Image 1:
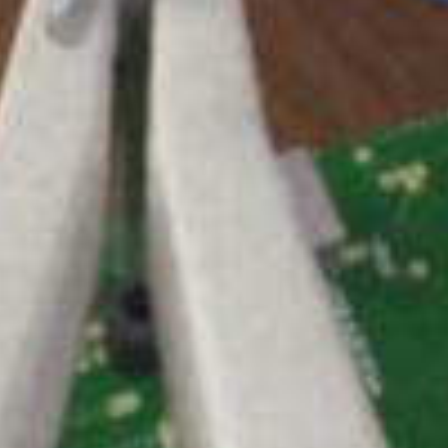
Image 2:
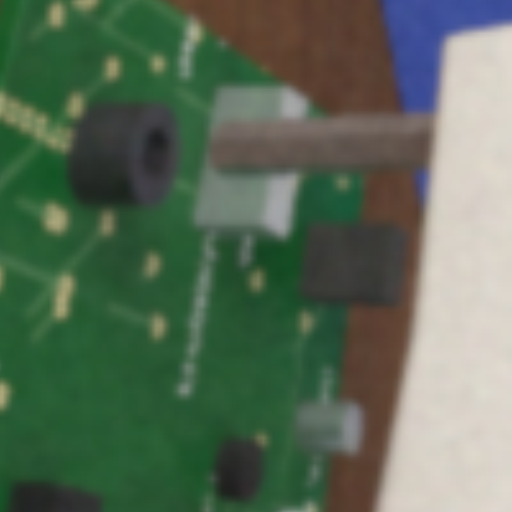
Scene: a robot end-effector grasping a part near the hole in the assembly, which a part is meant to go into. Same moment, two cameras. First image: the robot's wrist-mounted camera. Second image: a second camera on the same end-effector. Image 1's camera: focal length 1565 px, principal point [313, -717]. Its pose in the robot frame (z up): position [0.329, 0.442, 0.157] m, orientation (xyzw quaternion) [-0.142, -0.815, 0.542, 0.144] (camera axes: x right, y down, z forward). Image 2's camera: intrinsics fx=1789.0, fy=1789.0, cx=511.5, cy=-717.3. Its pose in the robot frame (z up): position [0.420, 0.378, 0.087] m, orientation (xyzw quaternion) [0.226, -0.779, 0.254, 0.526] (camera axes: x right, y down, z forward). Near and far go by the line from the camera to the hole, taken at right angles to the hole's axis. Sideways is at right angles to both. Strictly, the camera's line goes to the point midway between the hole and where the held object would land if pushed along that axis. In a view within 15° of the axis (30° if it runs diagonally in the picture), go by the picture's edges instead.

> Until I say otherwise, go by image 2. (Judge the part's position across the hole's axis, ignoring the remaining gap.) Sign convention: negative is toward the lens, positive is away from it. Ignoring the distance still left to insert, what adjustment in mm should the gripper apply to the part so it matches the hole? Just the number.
1.1

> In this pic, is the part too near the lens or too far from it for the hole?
Too near
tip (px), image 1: [131, 263]
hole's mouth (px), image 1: [141, 302]
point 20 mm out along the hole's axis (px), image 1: [149, 154]
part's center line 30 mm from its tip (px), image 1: [132, 25]
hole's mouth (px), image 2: [156, 154]
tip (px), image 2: [219, 149]
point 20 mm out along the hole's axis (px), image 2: [397, 153]
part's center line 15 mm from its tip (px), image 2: [402, 142]
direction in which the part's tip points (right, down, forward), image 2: [-0.93, 0.19, 0.33]
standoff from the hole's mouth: 0.60 cm
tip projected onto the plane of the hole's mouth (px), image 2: [148, 149]
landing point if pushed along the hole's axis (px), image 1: [129, 306]

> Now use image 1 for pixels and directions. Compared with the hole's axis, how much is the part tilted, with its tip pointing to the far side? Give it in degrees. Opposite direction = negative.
-0.3
